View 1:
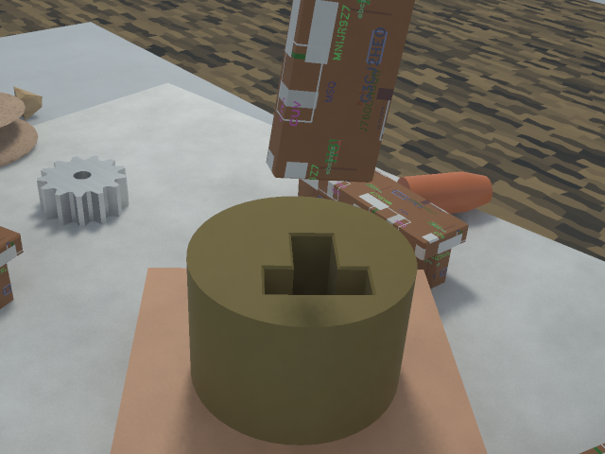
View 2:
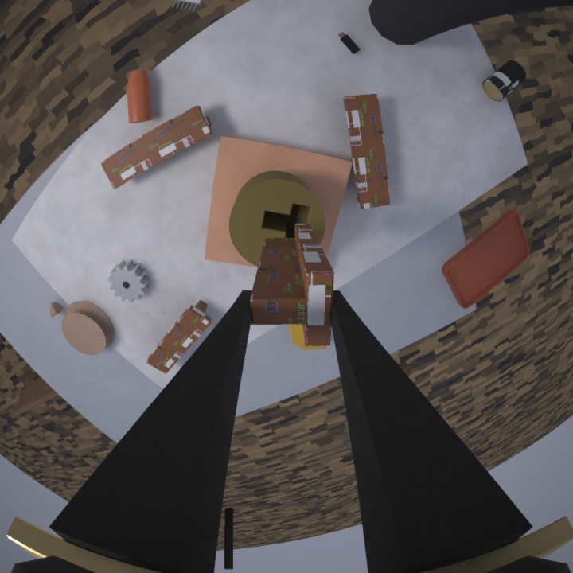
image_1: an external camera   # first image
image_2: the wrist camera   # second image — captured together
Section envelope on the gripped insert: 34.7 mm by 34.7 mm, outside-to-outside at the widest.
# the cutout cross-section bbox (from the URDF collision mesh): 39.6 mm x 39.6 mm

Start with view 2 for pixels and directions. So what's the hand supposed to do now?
Tilt the gripped insert's back end 9 deg to the far side, pivoting on its tip. Twist it 12 deg clockwise, as seen from its back end. Shift the gripped insert 1.9 mm right and 4.5 mm to the near side. Then push it straight in.
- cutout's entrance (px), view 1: (315, 261)
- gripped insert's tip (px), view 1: (309, 160)
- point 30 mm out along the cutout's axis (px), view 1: (320, 194)
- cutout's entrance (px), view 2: (284, 223)
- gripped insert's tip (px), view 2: (287, 245)
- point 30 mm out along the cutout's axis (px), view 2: (287, 233)
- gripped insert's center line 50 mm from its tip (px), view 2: (288, 262)
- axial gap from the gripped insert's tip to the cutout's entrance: 43.4 mm
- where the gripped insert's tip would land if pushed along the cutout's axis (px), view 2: (283, 228)
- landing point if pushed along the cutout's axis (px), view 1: (302, 261)
